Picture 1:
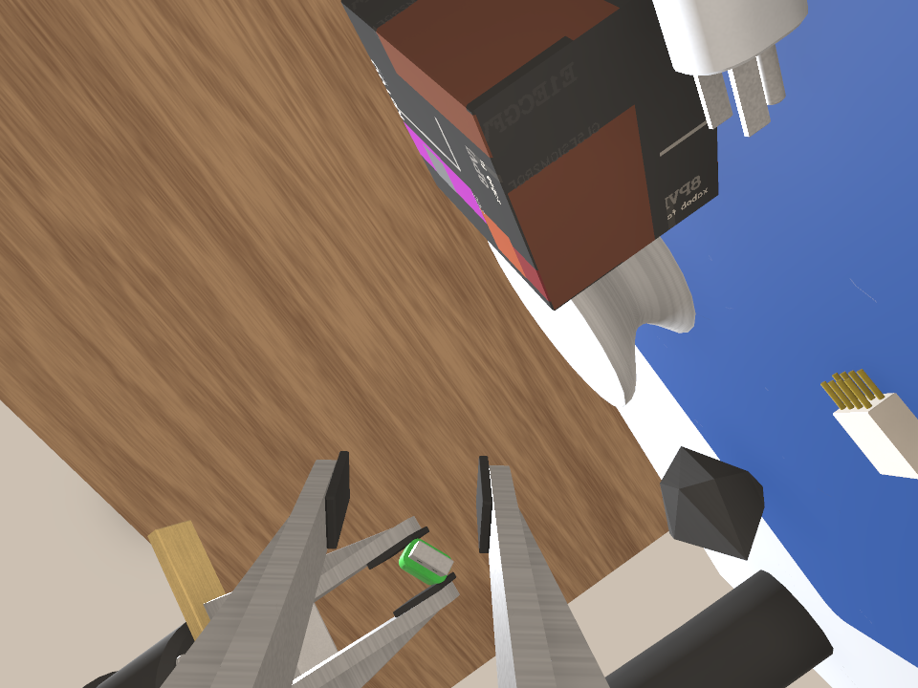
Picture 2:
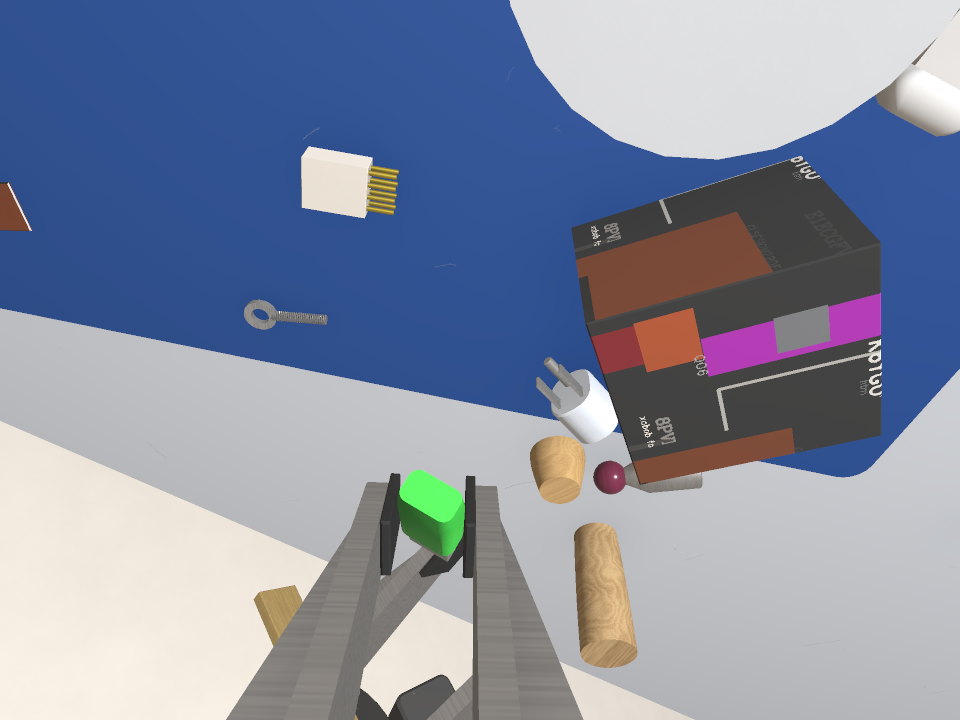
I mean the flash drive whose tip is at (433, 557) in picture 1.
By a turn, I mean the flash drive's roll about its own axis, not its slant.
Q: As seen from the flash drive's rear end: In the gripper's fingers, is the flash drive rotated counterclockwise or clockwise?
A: Clockwise
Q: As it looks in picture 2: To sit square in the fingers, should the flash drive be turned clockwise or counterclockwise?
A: Counterclockwise
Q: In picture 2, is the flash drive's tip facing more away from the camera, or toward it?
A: Away
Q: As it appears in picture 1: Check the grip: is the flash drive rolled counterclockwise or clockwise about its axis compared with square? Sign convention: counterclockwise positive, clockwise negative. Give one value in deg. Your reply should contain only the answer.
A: +29
